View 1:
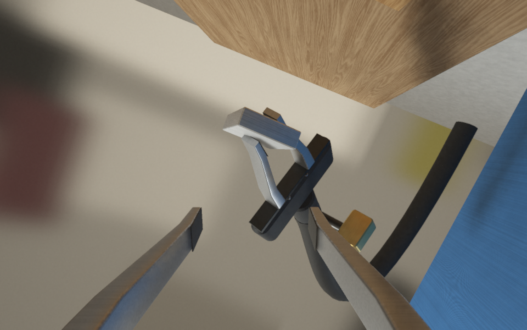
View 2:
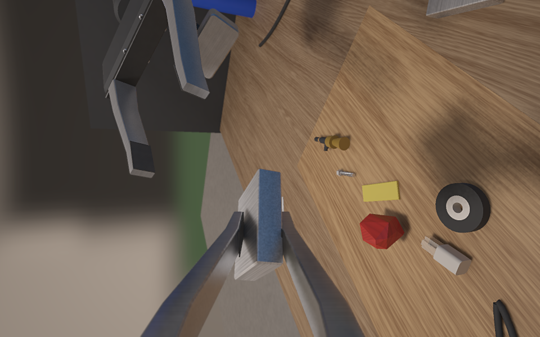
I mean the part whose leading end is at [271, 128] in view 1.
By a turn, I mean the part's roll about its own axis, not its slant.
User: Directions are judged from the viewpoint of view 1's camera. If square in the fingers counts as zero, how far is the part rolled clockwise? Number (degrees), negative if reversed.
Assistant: -19

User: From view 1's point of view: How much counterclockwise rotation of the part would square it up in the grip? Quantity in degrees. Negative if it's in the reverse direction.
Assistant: -19

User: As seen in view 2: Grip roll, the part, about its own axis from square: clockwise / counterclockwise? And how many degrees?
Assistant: 19° clockwise

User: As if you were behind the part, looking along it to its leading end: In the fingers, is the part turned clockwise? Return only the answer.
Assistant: yes
